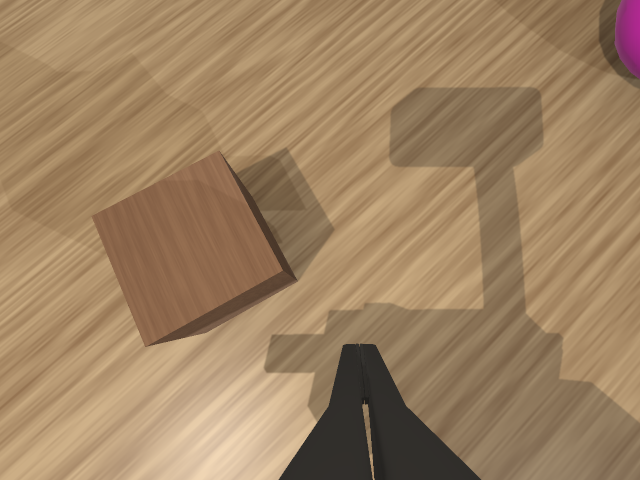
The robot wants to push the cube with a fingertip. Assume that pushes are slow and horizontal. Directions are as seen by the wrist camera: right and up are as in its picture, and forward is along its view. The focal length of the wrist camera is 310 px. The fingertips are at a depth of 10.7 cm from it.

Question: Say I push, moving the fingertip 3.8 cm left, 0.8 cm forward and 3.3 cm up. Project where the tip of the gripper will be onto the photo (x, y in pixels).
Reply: (253, 251)

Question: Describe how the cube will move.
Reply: It slides, and turns counterclockwise by about 15° (seen from above).

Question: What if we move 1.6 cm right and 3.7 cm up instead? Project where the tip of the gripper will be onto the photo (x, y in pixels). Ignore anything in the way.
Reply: (406, 238)

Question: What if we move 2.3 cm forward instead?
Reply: (352, 328)

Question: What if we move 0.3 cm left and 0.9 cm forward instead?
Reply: (348, 338)

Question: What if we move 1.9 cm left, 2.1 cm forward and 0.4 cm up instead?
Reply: (307, 319)

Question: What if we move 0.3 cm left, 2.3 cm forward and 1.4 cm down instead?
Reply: (344, 362)

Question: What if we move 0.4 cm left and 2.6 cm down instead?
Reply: (347, 421)
